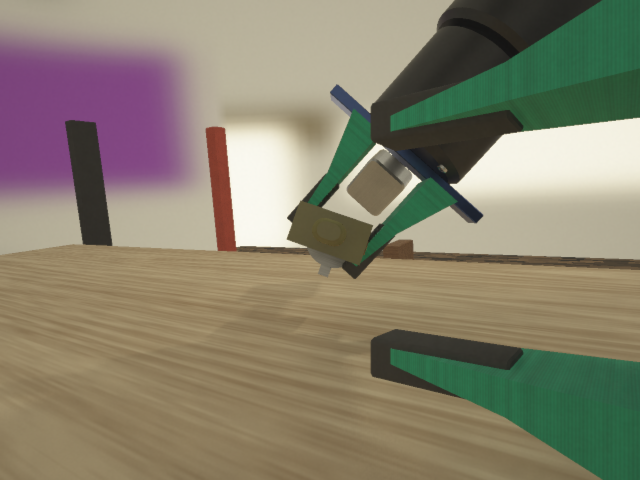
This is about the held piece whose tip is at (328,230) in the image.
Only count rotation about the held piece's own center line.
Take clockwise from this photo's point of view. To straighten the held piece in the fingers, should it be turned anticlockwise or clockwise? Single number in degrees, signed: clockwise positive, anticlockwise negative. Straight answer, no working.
23

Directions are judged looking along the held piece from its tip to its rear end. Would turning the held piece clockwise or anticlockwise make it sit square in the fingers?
clockwise
